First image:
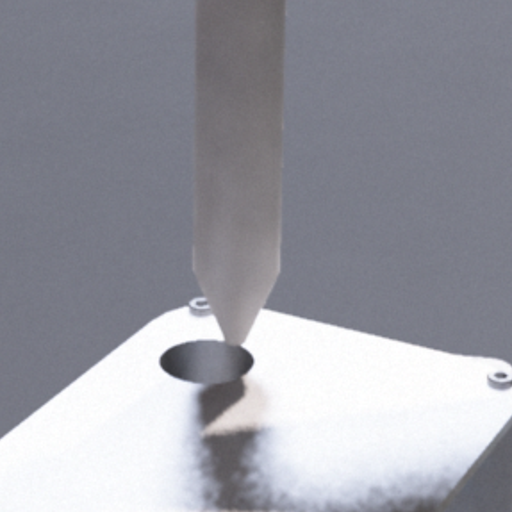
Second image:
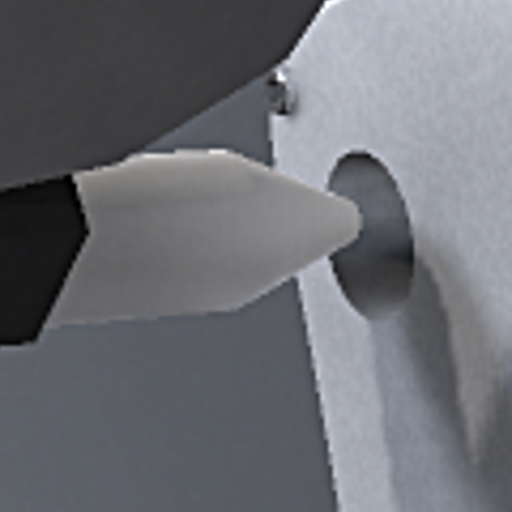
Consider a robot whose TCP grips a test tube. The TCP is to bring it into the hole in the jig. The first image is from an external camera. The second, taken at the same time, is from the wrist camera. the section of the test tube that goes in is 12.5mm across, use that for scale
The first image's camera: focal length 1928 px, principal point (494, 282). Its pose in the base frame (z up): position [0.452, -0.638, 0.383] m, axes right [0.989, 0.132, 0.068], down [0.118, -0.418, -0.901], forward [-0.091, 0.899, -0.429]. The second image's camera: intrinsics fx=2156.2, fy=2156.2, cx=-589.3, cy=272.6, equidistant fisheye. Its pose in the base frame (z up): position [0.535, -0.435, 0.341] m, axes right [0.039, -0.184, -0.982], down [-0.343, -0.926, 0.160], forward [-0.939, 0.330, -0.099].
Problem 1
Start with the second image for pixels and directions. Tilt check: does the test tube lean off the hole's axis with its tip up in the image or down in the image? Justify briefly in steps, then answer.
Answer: Tip at (351, 220)
20 mm back along its center line: (124, 237)
If it were straight, that would be at (132, 260)
The difference has a component of 23.6 px up in the image
At about 13.11 px/mm, that's 23.6 / 13.11 = 1.8 mm
Its tail end leans asin(1.8 / 20) = 5° that way, so its tip points down in the image
=> down
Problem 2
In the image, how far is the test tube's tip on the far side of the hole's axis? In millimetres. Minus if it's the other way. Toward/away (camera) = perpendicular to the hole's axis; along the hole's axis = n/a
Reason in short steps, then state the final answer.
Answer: The second image: tip at (351, 220), hole at (367, 237)
The first image: tip at (235, 341), hole at (206, 360)
Let g be the gap along the axis, d the offset away from the second image's camera, and s the offset downward in the second image
s ≈ -1.6 mm
In the second image it looks 1.1 mm out along the axis: 0.86 g + 0.51 d = 1.1
In the first image it looks 4.1 mm across the axis (right is positive): -0.85 d - 0.52 s = 4.1
Solving: g = 3.6 mm, d = -3.8 mm
=> -3.8
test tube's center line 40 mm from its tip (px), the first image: (239, 75)
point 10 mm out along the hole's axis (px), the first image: (207, 300)
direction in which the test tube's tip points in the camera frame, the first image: [-0.06, 0.94, 0.34]
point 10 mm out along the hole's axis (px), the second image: (264, 256)
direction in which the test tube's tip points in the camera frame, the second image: [1.00, -0.07, 0.05]
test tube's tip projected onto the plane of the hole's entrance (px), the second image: (387, 213)
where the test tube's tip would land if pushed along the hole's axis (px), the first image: (235, 363)
